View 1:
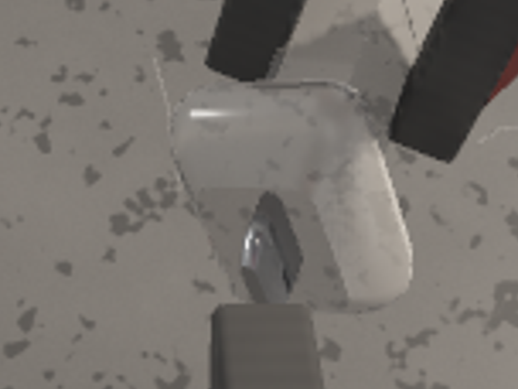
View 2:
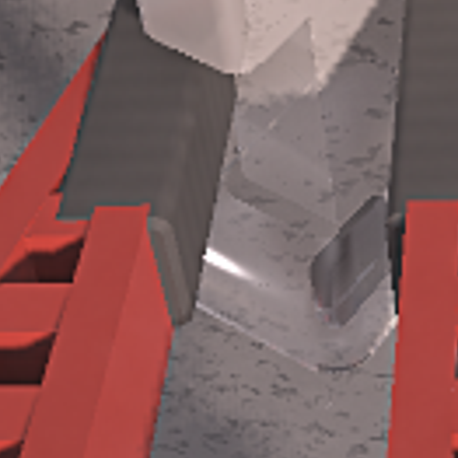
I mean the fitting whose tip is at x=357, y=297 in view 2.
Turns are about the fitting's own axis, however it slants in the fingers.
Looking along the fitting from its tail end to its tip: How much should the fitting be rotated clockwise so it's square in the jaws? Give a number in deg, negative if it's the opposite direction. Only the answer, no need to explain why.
-32
